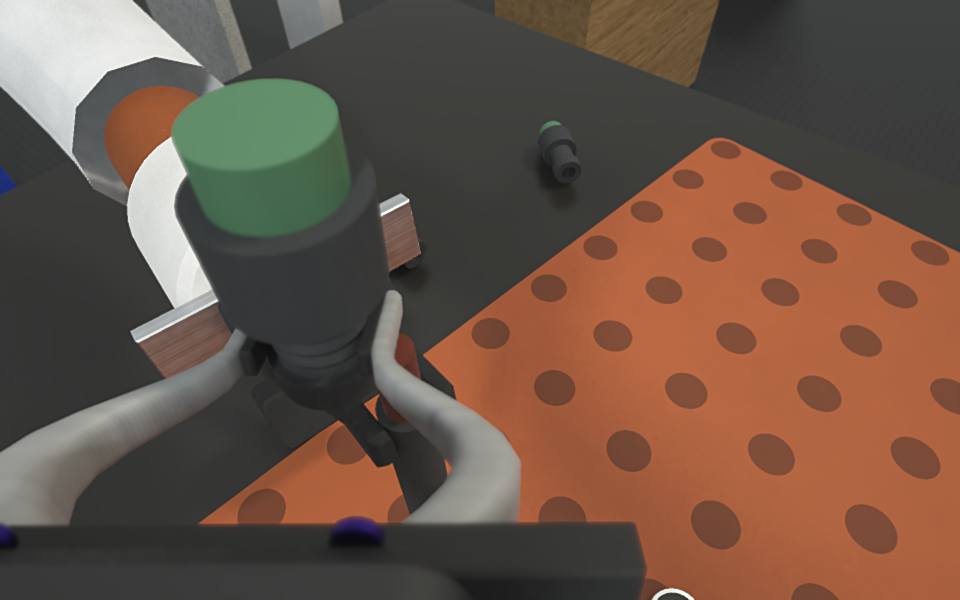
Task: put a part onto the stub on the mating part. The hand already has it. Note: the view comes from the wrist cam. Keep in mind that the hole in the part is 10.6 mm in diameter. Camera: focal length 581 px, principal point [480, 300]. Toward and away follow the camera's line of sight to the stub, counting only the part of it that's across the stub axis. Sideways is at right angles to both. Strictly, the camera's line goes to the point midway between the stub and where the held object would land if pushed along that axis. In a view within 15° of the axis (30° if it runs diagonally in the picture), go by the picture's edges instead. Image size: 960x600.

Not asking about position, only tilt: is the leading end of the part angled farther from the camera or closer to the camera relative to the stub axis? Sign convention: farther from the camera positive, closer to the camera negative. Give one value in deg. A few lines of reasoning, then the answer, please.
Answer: Leading end at [333, 363]
50 mm back along its center line: [262, 139]
If it were straight, that would be at [243, 139]
The difference has a component of 4.5 px closer to the camera
At about 4.37 px/mm, that's 4.5 / 4.37 = 1.0 mm
Its tail end leans asin(1.0 / 50) = 1° that way, so its leading end points farther from the camera
Final answer: 1

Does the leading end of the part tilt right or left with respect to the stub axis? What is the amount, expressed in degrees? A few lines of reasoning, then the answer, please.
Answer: Leading end at [333, 363]
50 mm back along its center line: [262, 139]
If it were straight, that would be at [243, 139]
The difference has a component of 18.4 px right
At about 8.3 px/mm, that's 18.4 / 8.3 = 2.2 mm
Its tail end leans asin(2.2 / 50) = 3° that way, so its leading end points left
Final answer: 3° left

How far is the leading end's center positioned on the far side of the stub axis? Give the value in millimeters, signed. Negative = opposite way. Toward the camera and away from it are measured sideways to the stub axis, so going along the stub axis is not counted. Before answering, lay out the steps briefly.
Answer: Leading end at [333, 363], stub at [390, 351]
Gap along the axis ≈ 7.6 mm
Pushed straight on, it lands at [341, 384]
Its miss has a component of 16.5 px closer to the camera
Scale that way ≈ 3.95 px/mm
Offset = 16.5 / 3.95 = 4.2 mm
Final answer: -4.2
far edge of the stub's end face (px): [384, 333]
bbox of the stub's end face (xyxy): [367, 332, 414, 370]
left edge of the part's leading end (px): [278, 380]
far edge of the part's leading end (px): [322, 324]
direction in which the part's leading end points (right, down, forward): [-0.02, 0.65, 0.76]
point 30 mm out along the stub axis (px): [364, 248]
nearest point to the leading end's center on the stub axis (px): [385, 328]
